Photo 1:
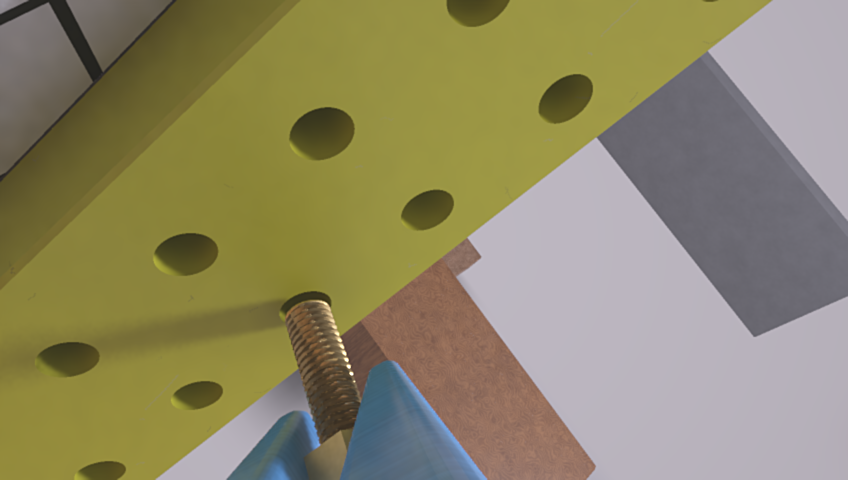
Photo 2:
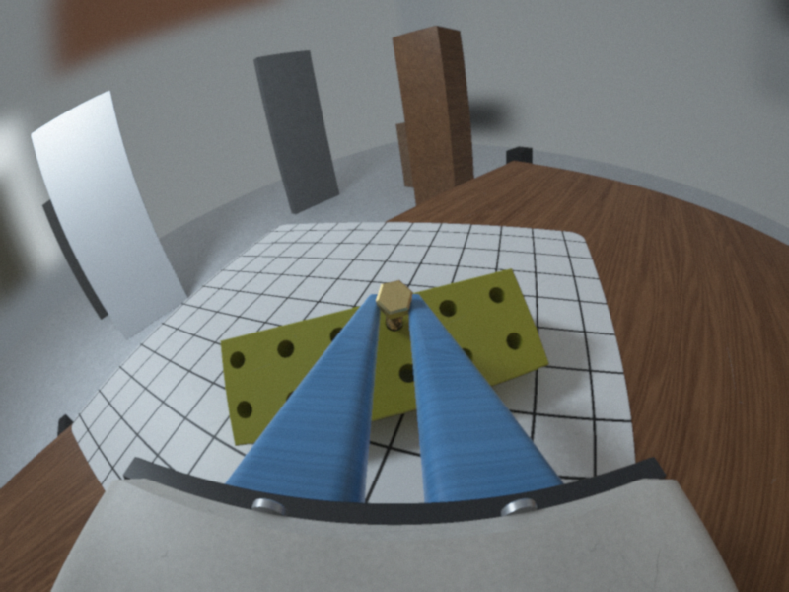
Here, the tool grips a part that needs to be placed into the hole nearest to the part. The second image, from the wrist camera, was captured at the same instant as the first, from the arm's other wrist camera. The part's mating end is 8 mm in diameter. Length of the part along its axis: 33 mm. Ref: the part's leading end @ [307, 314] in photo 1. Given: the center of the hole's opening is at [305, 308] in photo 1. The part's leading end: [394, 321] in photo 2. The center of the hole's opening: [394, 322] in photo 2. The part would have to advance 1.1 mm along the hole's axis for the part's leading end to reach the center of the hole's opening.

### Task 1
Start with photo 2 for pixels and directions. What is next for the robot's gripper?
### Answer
It's lined up and straight, so push it straight in.
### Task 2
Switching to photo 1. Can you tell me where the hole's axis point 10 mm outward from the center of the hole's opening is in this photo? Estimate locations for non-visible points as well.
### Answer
[321, 356]
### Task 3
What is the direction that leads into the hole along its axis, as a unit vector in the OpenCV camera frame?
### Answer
[-0.34, -0.71, 0.62]
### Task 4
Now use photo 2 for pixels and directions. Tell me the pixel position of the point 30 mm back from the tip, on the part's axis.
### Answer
[394, 298]
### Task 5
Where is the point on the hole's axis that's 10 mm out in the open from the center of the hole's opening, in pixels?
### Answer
[394, 315]
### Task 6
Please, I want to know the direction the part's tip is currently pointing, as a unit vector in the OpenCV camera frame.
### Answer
[0.00, 0.37, 0.93]
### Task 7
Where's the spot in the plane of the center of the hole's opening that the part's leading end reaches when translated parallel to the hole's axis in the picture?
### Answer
[394, 322]
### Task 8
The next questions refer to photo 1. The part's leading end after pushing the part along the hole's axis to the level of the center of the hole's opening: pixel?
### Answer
[305, 308]
